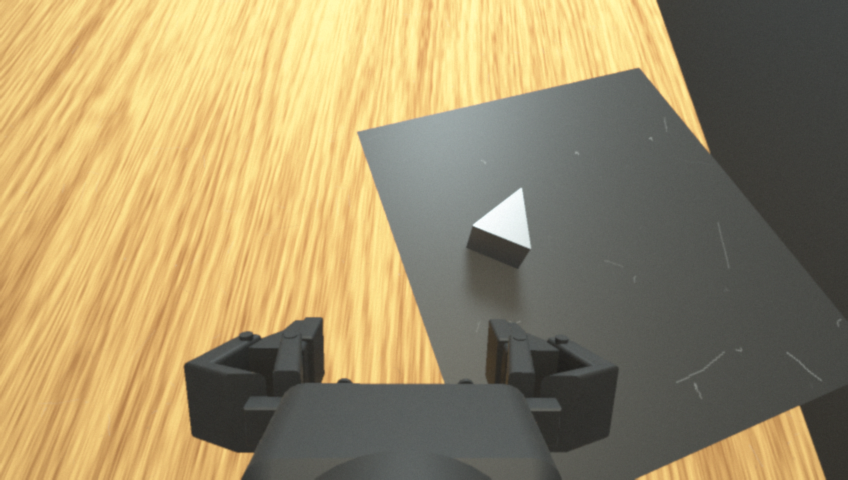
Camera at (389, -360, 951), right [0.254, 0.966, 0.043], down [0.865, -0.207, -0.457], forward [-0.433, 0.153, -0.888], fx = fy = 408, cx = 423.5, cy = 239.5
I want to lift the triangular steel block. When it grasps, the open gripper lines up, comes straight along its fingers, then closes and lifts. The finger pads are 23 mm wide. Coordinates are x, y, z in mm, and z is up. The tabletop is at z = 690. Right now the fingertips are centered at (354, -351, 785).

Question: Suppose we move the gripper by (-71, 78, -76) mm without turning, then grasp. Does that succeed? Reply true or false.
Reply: true
